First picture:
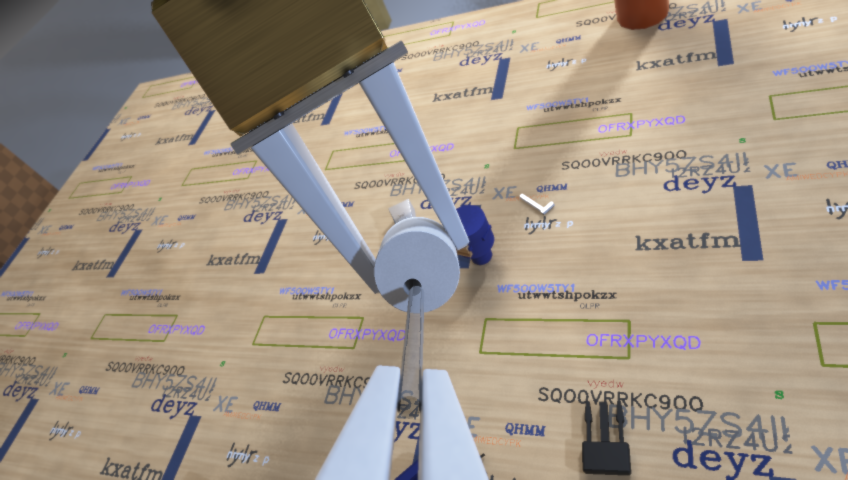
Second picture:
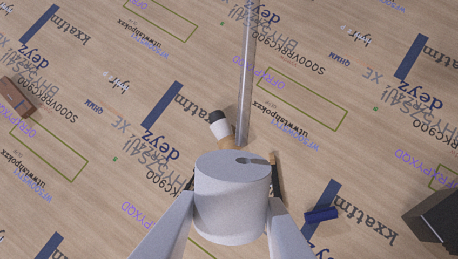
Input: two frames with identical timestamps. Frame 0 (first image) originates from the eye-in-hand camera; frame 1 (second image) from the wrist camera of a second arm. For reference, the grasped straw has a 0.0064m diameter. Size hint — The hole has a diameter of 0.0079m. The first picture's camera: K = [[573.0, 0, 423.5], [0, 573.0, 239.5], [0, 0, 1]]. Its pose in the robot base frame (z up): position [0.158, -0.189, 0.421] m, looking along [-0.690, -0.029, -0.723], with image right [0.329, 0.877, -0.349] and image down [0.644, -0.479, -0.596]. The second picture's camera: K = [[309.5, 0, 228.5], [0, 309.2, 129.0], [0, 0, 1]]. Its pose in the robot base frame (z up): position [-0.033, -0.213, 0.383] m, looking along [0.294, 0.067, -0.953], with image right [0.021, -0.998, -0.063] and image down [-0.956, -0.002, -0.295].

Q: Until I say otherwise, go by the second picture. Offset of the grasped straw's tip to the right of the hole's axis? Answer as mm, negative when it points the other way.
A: -1.7

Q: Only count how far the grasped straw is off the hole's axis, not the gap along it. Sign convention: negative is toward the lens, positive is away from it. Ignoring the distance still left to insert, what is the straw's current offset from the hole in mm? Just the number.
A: 1.1

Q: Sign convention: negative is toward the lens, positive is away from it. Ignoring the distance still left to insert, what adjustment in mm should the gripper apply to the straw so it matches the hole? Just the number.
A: -1.1
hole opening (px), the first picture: (412, 287)
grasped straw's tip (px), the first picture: (416, 293)
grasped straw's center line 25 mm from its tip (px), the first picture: (415, 313)
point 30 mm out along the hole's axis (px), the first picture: (410, 310)
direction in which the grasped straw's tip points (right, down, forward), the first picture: [0.01, -0.21, 0.98]
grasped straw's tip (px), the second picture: (241, 144)
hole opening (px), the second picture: (243, 160)
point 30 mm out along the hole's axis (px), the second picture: (248, 102)
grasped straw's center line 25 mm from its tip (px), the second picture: (245, 94)
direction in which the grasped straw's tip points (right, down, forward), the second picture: [-0.06, 0.94, 0.32]
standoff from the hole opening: 8.3 mm
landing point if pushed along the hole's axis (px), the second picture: (240, 159)
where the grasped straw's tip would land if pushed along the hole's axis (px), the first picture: (417, 287)
